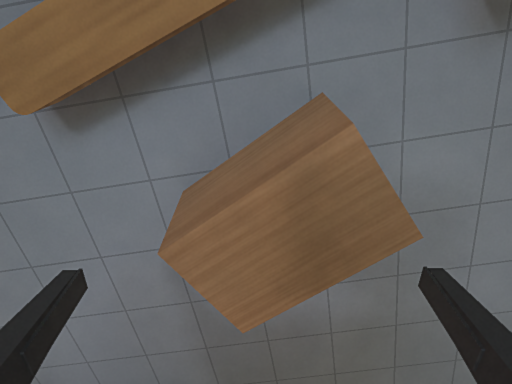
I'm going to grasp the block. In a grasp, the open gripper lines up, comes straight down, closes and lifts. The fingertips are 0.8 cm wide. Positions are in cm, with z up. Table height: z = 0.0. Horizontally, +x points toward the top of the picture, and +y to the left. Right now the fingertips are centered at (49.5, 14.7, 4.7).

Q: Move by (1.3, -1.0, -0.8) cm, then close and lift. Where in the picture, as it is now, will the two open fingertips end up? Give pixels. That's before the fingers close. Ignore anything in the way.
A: (117, 230) and (447, 229)

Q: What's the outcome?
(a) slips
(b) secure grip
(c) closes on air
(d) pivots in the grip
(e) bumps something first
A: b
